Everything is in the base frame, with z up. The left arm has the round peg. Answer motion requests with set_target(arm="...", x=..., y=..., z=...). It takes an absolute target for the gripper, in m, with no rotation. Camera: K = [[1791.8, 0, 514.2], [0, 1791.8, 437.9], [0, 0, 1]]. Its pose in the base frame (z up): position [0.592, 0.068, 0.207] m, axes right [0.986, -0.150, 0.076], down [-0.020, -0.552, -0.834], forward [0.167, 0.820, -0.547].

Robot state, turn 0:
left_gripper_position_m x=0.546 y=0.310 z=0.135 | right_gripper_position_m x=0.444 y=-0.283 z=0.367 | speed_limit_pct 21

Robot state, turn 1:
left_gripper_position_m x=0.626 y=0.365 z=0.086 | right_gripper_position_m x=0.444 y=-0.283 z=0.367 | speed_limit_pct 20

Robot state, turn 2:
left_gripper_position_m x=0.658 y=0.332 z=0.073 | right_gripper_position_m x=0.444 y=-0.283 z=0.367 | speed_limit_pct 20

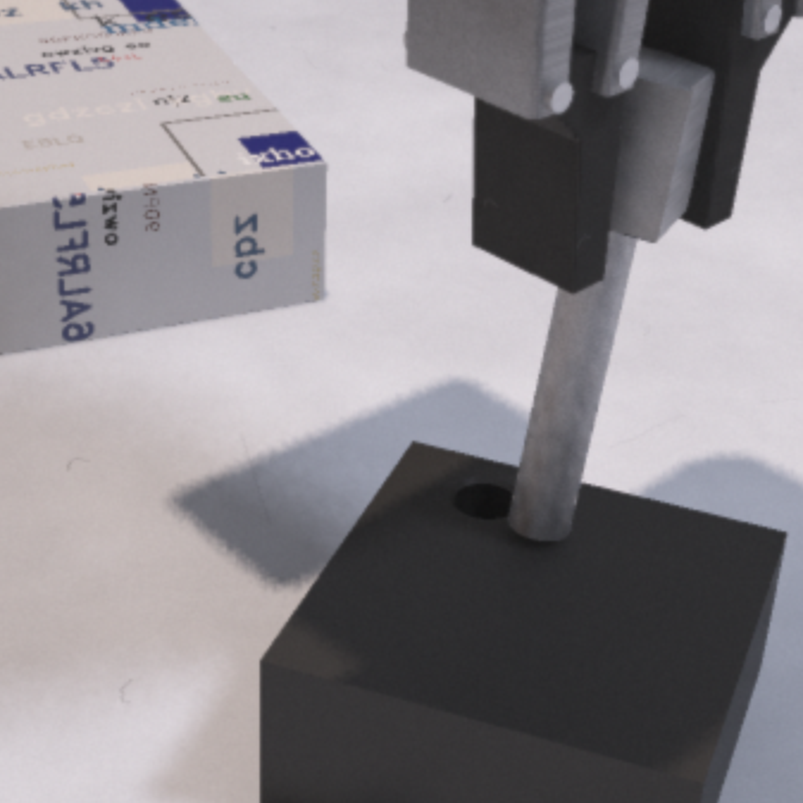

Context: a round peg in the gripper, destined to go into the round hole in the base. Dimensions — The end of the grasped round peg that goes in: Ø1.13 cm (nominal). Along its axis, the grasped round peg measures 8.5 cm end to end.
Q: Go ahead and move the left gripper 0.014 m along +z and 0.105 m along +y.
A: set_target(arm="left", x=0.658, y=0.437, z=0.087)
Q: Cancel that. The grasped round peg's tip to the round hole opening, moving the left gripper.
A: set_target(arm="left", x=0.650, y=0.343, z=0.072)
